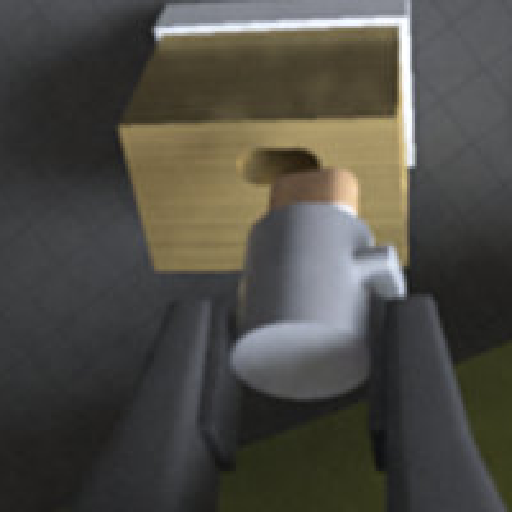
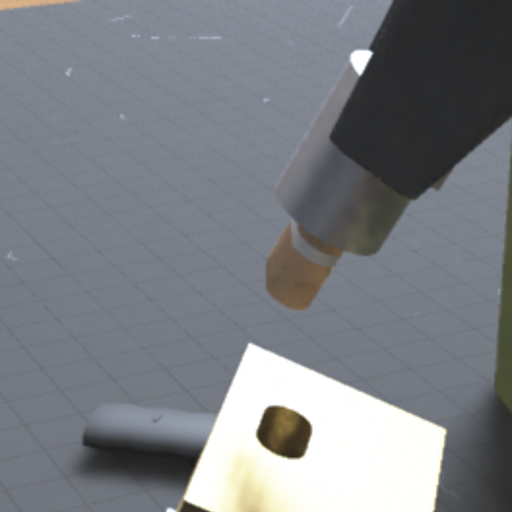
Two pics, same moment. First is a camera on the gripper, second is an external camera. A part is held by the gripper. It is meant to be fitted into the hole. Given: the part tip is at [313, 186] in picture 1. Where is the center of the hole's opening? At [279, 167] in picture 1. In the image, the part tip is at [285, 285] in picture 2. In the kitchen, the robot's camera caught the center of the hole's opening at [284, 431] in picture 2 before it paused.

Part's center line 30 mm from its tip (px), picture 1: [303, 334]
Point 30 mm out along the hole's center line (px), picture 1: [258, 276]
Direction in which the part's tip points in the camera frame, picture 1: [-0.04, -0.64, 0.76]
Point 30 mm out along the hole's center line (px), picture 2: [363, 264]
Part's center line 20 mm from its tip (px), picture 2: [352, 176]
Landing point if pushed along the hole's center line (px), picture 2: [242, 383]
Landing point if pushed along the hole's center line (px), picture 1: [322, 125]
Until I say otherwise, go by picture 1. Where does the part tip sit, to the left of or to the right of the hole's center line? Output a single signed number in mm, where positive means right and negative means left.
6.4
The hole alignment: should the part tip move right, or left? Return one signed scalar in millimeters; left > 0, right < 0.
6.4
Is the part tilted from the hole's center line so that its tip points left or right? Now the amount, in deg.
Left, 3°
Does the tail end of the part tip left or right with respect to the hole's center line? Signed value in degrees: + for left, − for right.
-3
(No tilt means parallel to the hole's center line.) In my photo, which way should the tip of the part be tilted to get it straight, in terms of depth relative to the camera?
Away from the camera
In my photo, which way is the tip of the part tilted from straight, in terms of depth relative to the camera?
Toward the camera
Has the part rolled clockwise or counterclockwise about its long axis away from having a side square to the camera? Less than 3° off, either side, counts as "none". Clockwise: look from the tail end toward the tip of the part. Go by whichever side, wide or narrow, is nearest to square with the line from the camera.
Counterclockwise
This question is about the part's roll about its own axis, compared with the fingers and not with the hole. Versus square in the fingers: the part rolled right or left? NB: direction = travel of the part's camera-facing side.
Left
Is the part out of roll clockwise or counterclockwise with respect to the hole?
Counterclockwise
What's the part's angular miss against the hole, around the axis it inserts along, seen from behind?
11 degrees counterclockwise
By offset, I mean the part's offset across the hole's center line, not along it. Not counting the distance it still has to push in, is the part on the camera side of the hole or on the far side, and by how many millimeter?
On the camera side, 10.6 mm.
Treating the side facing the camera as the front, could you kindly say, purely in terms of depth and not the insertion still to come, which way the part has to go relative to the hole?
Toward the back
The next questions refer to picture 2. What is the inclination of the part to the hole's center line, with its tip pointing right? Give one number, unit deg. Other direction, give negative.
-7
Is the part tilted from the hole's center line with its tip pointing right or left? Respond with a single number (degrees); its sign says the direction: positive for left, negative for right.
7
